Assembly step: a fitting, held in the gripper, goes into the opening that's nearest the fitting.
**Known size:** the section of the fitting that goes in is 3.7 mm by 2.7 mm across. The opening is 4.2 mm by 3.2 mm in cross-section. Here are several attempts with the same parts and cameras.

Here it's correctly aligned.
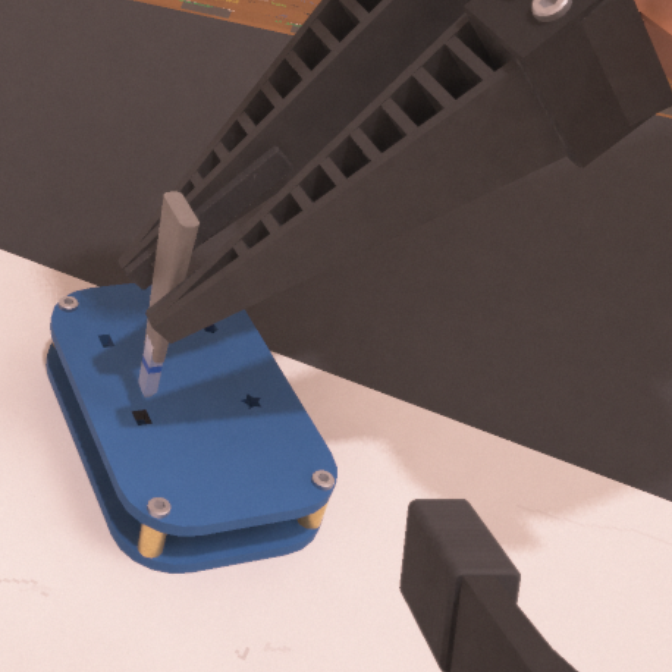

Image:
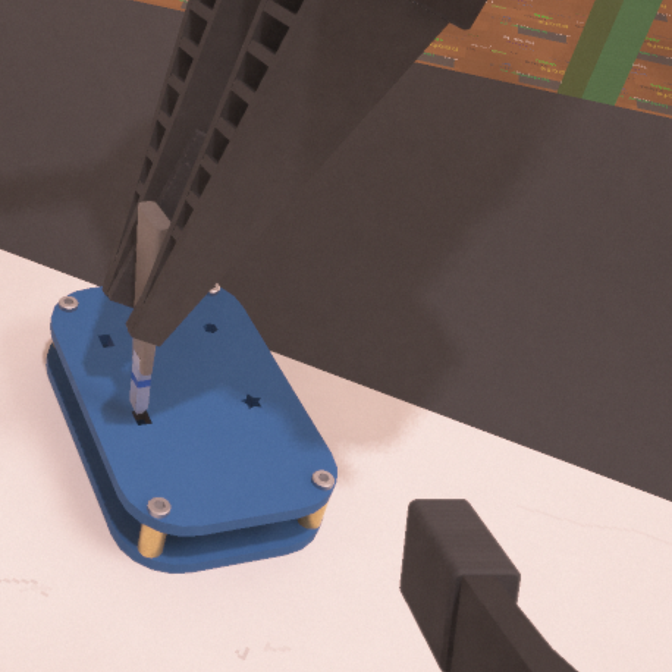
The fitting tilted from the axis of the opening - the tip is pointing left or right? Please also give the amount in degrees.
4 deg right
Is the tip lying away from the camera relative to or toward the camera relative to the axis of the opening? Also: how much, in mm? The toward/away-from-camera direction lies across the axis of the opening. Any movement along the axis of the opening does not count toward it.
0 mm
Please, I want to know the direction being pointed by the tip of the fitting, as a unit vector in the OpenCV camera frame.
[-0.04, 0.81, 0.59]
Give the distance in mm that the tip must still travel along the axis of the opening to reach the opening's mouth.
2 mm

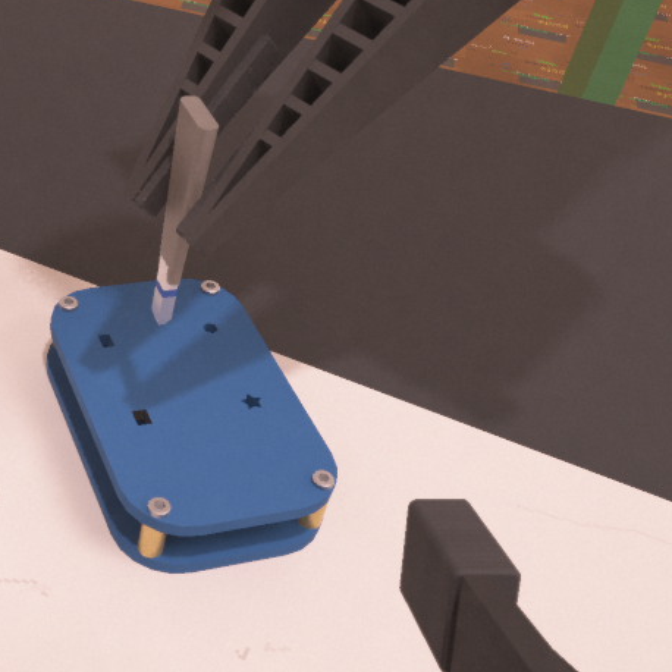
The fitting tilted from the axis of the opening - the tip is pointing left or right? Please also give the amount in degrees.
0 deg
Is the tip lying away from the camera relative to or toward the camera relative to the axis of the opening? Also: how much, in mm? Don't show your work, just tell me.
0 mm
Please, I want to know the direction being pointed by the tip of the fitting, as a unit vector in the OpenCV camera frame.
[-0.10, 0.73, 0.67]
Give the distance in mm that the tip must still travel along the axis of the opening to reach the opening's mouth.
26 mm

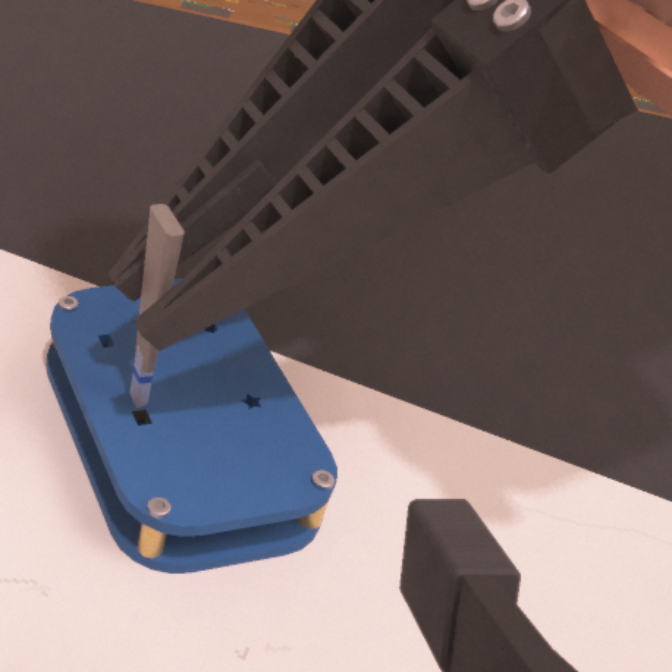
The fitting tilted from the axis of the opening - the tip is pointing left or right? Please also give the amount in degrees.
1 deg right
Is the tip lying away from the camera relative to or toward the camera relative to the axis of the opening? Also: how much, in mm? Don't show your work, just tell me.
3 mm away
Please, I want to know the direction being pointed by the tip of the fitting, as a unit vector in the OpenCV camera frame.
[-0.09, 0.77, 0.63]
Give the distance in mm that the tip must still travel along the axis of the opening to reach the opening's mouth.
0 mm

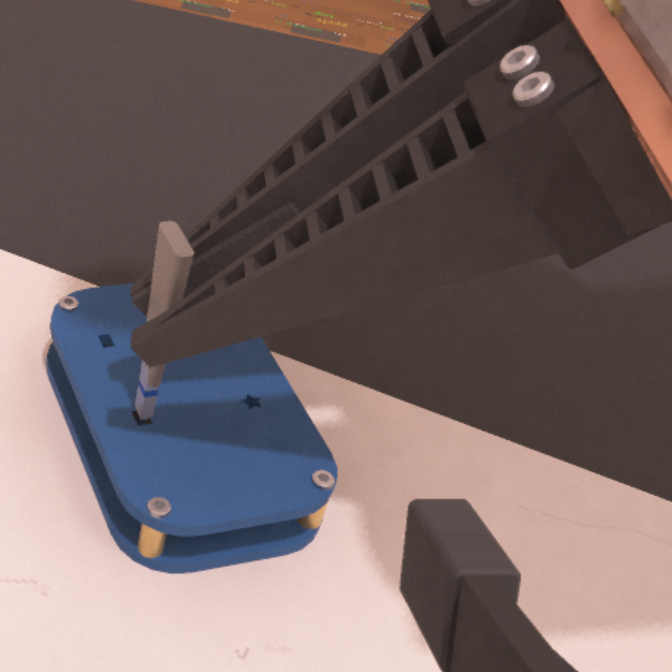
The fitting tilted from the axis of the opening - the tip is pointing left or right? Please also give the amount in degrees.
0 deg
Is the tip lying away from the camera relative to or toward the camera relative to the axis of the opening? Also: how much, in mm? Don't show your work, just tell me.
0 mm
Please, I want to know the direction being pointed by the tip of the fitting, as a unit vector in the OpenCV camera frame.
[-0.10, 0.73, 0.67]
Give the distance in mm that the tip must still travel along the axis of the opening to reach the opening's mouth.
0 mm

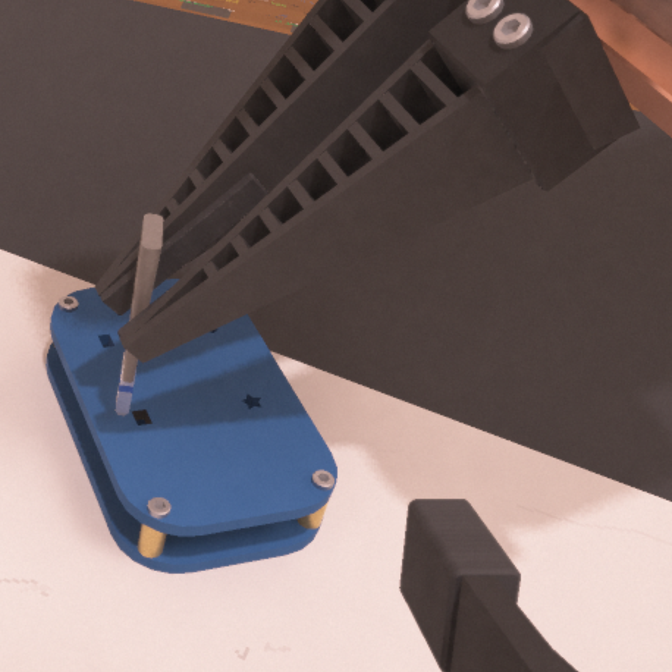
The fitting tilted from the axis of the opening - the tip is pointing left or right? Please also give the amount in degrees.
0 deg
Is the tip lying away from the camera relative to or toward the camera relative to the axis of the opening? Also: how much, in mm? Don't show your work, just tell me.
2 mm toward
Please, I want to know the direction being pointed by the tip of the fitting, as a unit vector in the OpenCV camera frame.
[-0.10, 0.73, 0.67]
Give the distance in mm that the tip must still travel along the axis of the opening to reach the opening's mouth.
2 mm
